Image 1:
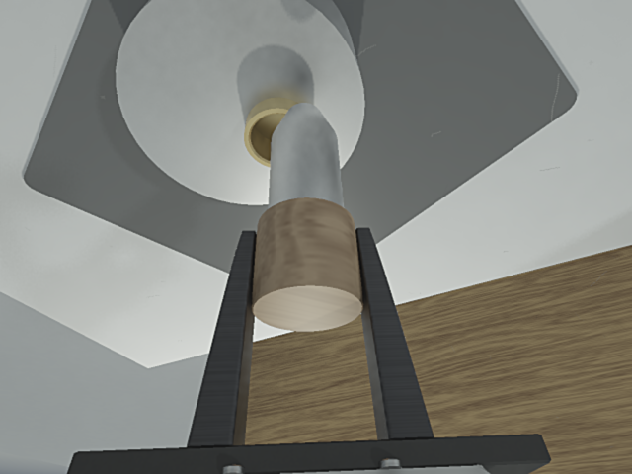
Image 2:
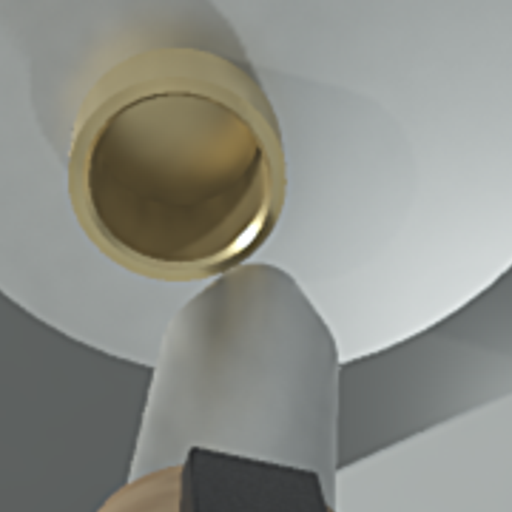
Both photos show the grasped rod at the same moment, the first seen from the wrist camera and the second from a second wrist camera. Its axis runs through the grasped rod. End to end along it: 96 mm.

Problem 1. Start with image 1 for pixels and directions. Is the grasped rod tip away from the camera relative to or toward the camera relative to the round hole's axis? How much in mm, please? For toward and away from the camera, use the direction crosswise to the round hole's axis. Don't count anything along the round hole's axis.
18.2 mm toward

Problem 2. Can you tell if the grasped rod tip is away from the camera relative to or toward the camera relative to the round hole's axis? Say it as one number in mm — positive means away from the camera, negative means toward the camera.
-18.2

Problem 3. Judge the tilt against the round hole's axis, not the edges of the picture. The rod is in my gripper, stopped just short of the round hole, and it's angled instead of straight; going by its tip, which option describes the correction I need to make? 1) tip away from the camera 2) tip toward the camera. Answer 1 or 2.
1

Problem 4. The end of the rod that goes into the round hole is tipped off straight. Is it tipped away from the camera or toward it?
toward
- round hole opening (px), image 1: (279, 140)
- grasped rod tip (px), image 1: (304, 118)
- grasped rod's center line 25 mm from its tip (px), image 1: (304, 156)
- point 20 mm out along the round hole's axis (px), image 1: (278, 164)
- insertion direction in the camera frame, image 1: [-0.04, -0.74, 0.67]
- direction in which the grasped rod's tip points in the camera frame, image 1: [-0.03, -0.82, 0.57]
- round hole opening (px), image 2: (177, 186)
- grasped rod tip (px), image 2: (256, 306)
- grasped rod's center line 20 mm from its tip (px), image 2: (247, 374)
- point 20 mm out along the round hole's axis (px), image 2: (178, 252)
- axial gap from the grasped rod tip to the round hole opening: 8.7 mm
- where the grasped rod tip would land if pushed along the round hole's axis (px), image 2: (253, 278)
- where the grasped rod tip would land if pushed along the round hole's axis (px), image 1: (303, 108)
